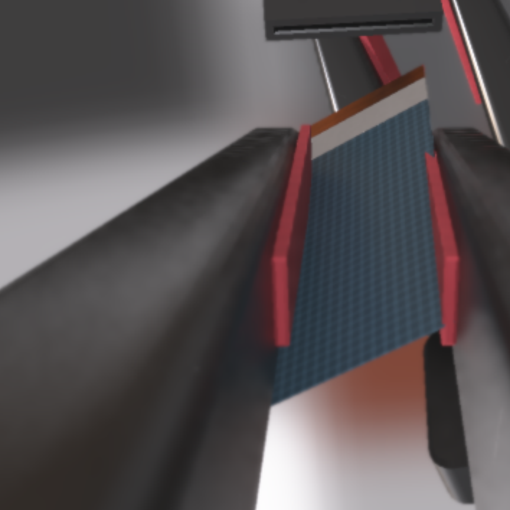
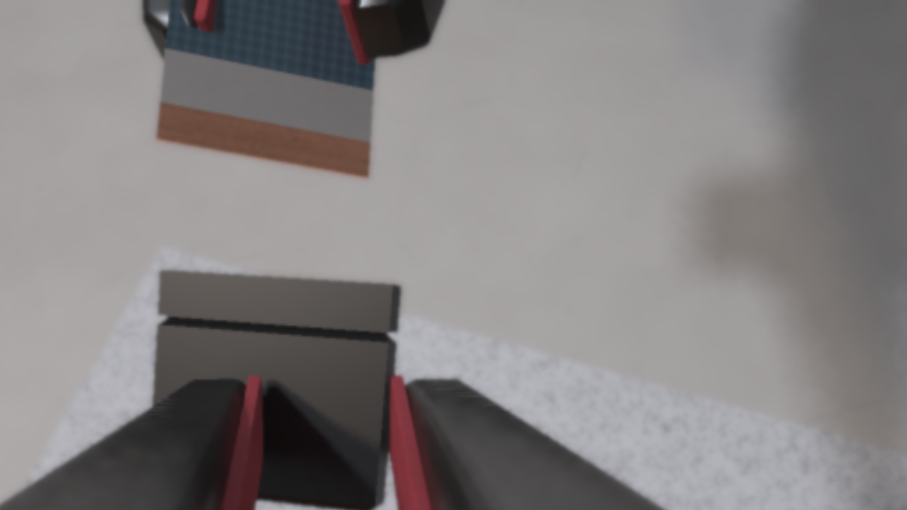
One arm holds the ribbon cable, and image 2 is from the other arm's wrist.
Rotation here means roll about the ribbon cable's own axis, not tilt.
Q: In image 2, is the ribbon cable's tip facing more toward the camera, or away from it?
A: toward
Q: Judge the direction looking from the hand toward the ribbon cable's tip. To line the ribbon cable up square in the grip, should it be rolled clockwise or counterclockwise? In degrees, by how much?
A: 31° clockwise
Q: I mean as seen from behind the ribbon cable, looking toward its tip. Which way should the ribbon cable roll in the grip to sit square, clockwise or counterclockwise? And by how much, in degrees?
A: 31° clockwise
